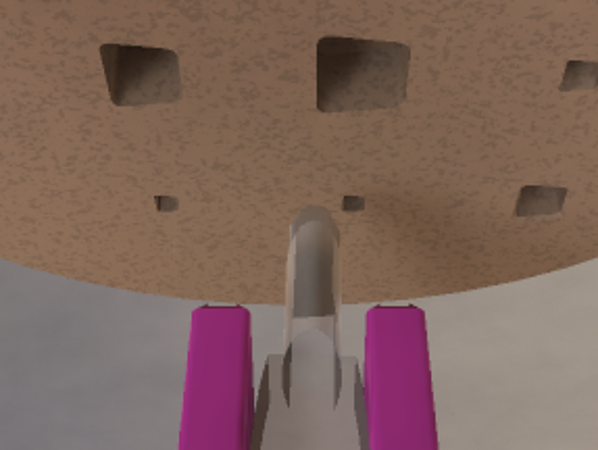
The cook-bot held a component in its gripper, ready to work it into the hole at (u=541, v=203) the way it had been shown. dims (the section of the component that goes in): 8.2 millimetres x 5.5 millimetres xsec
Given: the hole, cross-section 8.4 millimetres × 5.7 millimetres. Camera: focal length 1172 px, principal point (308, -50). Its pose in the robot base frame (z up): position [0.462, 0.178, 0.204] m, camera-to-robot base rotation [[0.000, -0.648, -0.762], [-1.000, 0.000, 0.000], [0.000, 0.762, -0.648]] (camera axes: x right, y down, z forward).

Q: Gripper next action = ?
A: Tilt the component's back end 9° further from the camera, pivoting on its tip. Move the component 26.7 mm to the right and 13.2 mm further from the camera. Then guide it straight in.
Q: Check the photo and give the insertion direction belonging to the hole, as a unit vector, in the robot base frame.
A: [0.00, 0.00, -1.00]
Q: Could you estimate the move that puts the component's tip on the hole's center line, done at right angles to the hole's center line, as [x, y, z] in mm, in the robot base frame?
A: [-10.0, -28.1, 0.0]
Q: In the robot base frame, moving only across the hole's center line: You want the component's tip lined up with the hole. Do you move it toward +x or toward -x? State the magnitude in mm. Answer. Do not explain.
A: 10.0 mm -x
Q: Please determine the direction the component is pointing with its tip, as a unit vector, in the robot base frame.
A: [-0.16, -0.02, -0.99]
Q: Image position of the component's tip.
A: (315, 214)
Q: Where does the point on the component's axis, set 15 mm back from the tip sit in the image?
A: (312, 332)
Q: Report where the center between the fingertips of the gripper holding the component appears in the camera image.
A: (308, 368)
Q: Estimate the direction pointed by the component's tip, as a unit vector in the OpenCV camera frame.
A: [0.02, -0.65, 0.76]
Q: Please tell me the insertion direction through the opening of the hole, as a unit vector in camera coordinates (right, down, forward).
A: [0.00, -0.76, 0.65]
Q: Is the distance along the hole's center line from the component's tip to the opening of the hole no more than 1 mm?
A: no
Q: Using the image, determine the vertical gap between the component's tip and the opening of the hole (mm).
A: 6.7
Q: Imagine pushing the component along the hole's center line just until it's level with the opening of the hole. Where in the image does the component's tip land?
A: (315, 162)
